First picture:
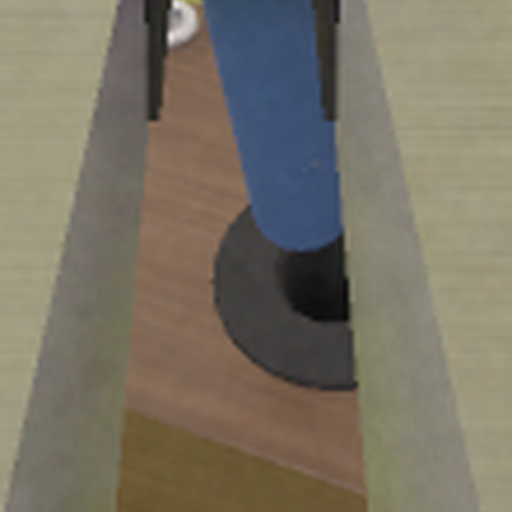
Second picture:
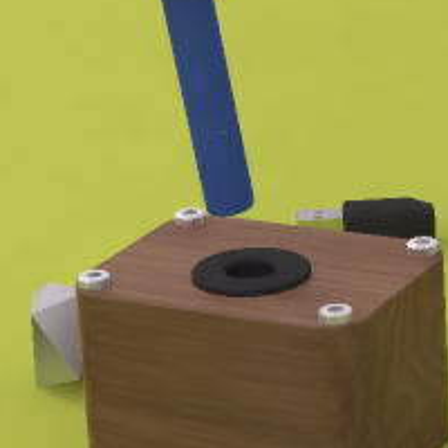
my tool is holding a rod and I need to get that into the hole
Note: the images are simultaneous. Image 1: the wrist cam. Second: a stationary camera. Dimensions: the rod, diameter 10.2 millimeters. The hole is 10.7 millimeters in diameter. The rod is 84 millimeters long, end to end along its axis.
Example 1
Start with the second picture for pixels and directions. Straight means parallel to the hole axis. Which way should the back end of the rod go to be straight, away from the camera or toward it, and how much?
Away from the camera, 9 degrees.
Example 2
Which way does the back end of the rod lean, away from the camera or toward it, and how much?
Toward the camera, 9 degrees.
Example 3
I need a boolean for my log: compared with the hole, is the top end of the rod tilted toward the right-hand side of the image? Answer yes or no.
no
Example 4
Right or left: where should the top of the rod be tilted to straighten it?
right
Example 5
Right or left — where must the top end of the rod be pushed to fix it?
It must be pushed to the right.
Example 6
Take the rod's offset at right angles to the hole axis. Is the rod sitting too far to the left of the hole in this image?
Yes
